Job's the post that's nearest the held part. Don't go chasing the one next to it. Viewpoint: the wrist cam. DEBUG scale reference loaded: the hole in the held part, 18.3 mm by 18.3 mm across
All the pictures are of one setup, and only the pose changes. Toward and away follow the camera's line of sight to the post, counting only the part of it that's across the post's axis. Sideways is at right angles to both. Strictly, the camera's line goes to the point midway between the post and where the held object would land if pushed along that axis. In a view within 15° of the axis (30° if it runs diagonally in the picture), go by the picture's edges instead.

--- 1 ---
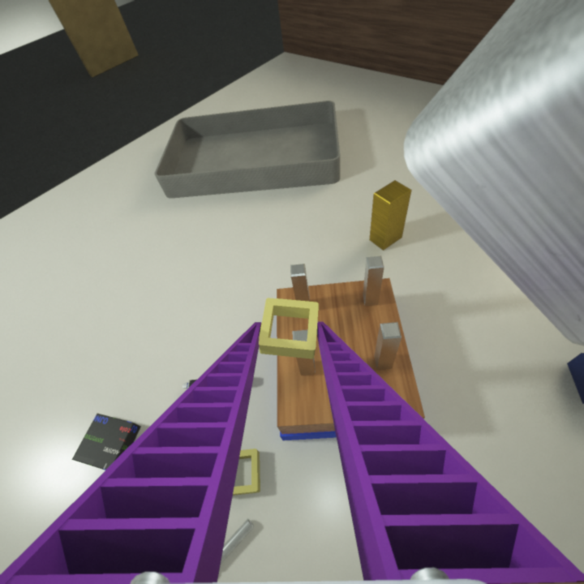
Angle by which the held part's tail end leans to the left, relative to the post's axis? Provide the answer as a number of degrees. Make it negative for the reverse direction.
-7.7

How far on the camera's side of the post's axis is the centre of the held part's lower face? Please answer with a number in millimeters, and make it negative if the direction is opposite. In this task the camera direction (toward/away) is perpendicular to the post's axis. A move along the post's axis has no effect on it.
13

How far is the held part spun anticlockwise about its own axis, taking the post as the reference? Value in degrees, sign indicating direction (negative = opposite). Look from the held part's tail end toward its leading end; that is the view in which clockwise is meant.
-7.5
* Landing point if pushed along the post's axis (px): (296, 358)
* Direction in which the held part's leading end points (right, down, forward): [-0.01, 0.58, 0.81]

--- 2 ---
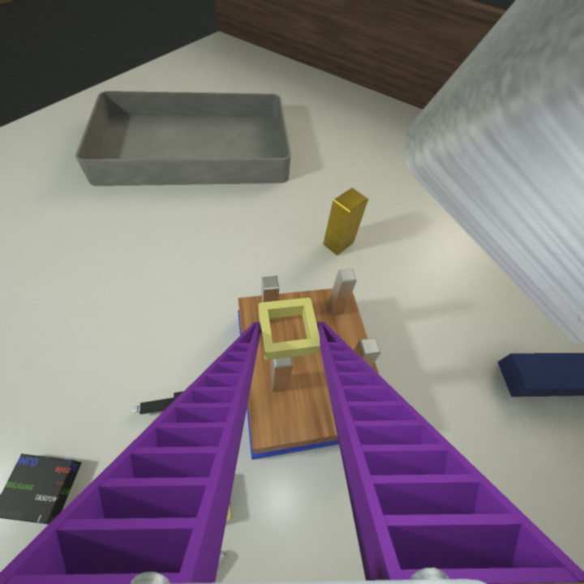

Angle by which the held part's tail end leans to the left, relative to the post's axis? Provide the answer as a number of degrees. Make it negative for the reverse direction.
0.0

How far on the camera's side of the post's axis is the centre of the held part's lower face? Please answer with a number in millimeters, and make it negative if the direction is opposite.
-2

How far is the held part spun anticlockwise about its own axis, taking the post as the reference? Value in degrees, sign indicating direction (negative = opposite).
0.0
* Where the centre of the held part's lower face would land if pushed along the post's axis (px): (284, 354)
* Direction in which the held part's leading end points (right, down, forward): [-0.07, 0.55, 0.83]

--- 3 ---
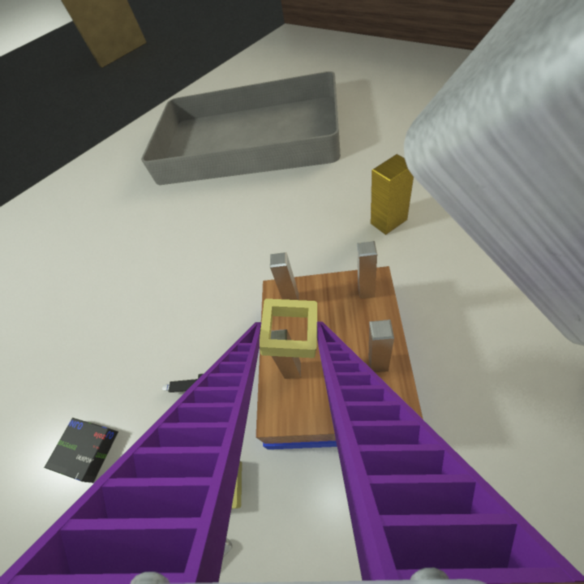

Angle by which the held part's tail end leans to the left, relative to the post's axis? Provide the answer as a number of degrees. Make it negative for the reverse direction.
-10.0

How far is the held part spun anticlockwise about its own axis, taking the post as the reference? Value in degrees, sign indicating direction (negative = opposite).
-3.7
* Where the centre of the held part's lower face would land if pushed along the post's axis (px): (291, 336)
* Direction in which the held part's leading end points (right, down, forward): [0.00, 0.57, 0.82]

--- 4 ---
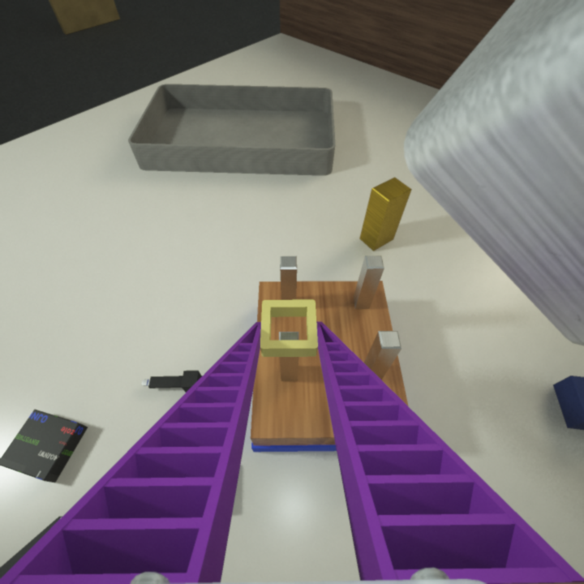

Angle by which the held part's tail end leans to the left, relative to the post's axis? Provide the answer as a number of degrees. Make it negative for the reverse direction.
0.0

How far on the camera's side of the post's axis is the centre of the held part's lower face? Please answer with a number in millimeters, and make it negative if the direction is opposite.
0

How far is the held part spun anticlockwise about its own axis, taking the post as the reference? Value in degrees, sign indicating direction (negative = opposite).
0.0
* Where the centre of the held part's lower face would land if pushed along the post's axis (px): (289, 339)
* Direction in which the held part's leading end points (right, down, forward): [0.00, 0.57, 0.82]

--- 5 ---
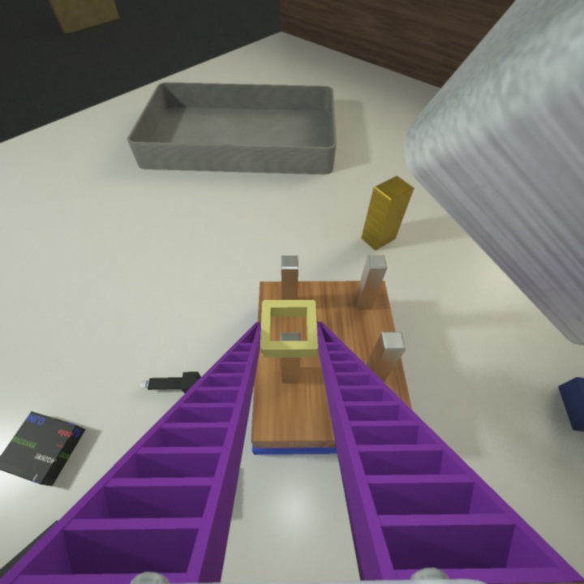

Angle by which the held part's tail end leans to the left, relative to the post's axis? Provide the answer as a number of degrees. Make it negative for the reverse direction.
-0.3

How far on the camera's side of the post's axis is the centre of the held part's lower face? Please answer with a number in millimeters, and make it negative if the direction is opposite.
-2

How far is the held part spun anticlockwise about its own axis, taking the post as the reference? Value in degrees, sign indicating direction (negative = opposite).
0.0
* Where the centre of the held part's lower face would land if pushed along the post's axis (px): (288, 337)
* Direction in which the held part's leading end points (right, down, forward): [-0.01, 0.54, 0.84]

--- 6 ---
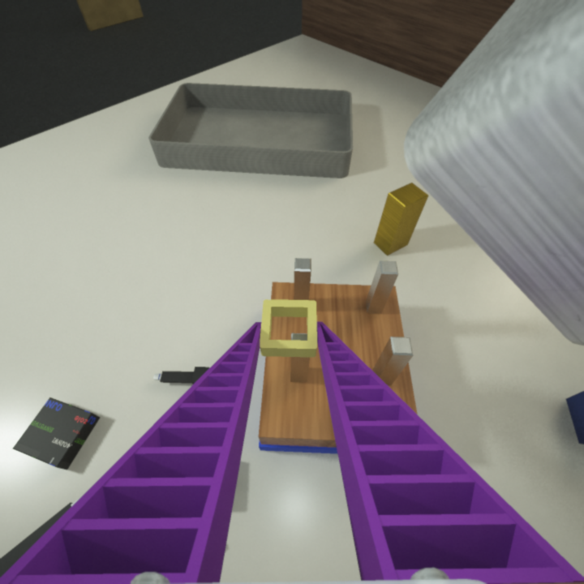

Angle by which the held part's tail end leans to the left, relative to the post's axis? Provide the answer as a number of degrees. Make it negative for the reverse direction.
0.0

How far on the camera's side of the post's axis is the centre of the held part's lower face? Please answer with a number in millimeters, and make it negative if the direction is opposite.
0

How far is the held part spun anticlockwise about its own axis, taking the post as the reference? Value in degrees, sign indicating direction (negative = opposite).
1.0
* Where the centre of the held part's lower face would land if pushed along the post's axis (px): (289, 341)
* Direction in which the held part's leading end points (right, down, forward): [0.00, 0.57, 0.82]

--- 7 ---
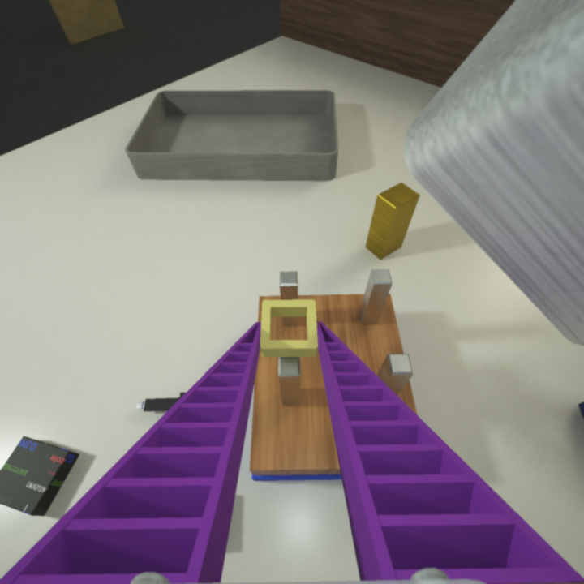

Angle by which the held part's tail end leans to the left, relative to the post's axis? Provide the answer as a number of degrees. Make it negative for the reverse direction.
-1.4

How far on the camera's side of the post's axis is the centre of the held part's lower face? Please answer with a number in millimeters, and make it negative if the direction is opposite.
-17

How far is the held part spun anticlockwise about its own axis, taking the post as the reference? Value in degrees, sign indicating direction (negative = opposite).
0.0
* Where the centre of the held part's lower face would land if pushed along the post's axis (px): (289, 334)
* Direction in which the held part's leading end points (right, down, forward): [0.00, 0.57, 0.82]

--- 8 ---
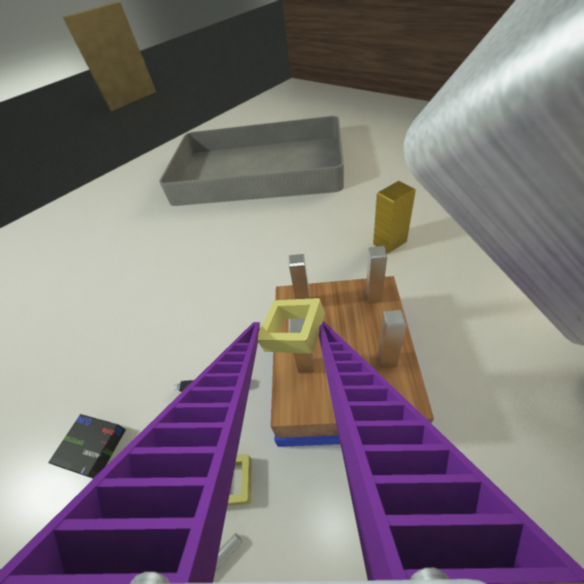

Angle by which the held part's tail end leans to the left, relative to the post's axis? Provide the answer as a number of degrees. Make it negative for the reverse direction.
10.3

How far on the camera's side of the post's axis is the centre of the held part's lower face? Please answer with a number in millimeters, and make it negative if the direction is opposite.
14

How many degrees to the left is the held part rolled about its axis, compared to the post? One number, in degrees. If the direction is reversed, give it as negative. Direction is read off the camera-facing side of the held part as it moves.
15.5
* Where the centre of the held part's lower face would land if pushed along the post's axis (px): (298, 346)
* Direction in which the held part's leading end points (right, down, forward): [0.33, 0.73, 0.60]
